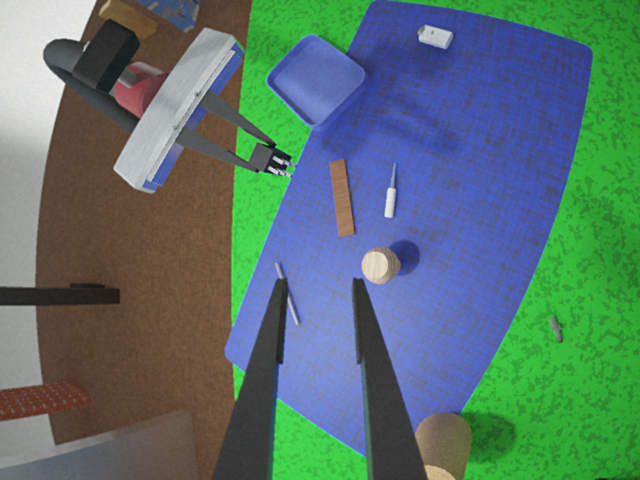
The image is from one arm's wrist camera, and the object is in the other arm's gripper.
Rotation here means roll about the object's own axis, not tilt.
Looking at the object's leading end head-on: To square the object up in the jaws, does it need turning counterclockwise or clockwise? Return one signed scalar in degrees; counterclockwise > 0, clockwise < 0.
-14
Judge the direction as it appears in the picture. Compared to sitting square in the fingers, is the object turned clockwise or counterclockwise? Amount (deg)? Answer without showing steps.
Counterclockwise, 14 deg
